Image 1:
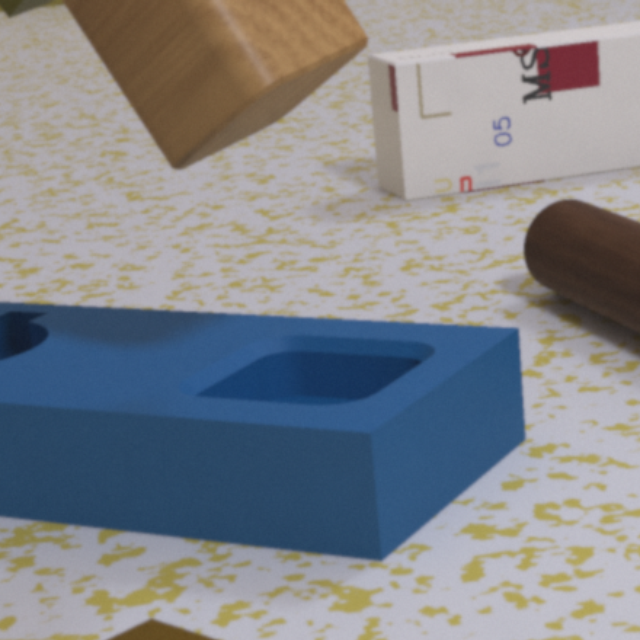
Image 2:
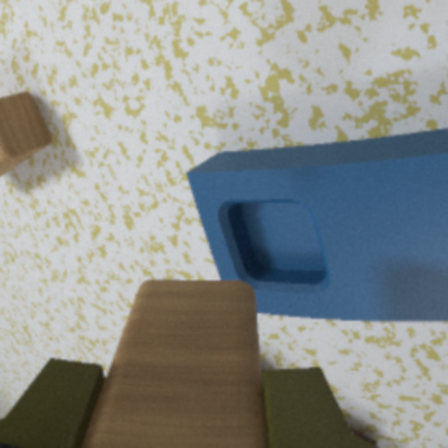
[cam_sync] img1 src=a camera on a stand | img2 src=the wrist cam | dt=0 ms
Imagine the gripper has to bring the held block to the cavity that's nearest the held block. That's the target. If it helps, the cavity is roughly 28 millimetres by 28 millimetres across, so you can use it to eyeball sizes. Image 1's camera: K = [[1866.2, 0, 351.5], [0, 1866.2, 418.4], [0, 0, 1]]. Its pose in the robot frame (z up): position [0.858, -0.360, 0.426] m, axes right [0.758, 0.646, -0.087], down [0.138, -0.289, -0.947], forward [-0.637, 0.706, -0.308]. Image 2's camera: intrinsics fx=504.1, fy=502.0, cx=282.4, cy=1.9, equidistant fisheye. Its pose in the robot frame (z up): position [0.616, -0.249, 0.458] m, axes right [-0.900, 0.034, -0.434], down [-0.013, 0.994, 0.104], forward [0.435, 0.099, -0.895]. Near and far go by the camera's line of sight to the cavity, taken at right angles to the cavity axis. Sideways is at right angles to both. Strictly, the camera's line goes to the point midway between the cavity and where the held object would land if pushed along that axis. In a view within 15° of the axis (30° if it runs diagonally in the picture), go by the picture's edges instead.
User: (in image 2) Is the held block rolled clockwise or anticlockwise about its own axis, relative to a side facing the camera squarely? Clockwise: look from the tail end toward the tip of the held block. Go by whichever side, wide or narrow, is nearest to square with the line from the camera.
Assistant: anticlockwise
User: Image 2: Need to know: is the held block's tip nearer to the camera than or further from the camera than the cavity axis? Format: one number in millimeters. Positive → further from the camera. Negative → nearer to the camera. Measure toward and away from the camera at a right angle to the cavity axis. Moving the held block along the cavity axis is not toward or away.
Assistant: -1
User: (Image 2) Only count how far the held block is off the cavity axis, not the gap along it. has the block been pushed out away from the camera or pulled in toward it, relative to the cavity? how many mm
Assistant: pulled in toward the camera, 1 mm
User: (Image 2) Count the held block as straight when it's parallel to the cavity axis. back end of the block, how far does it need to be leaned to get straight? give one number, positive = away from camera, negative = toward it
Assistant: +25.6°
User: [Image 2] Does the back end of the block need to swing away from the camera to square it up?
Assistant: Yes
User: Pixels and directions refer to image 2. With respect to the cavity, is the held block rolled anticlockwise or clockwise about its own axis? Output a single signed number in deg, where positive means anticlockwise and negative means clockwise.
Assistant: -13.3
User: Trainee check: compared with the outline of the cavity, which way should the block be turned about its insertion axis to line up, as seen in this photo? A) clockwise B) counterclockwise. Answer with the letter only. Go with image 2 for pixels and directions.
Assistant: B
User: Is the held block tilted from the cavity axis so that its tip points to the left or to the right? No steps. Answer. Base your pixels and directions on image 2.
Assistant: left
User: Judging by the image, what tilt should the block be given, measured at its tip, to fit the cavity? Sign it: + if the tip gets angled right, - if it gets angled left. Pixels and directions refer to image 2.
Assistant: 19.6°
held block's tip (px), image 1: (272, 107)
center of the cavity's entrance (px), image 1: (308, 368)
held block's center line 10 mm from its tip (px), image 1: (234, 48)
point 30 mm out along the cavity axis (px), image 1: (288, 168)
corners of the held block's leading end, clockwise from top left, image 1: (170, 175), (265, 92), (375, 39), (279, 121)
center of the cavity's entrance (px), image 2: (272, 248)
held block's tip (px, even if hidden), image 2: (198, 325)
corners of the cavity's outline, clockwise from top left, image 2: (219, 206), (305, 205), (327, 289), (244, 283)
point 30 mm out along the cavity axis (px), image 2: (216, 306)
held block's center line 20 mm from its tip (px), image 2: (192, 379)
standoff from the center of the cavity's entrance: 39 mm
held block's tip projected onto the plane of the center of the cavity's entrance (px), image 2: (275, 246)
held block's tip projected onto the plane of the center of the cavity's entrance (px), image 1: (299, 369)
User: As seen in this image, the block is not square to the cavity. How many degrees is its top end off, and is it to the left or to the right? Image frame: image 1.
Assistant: 27.6 degrees, to the left
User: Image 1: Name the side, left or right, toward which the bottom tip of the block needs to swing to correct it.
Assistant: left
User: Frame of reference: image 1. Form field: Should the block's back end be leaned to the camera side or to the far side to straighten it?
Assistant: The back end should be leaned 16.5° to the camera side.
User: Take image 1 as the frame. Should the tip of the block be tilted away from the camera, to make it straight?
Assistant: Yes
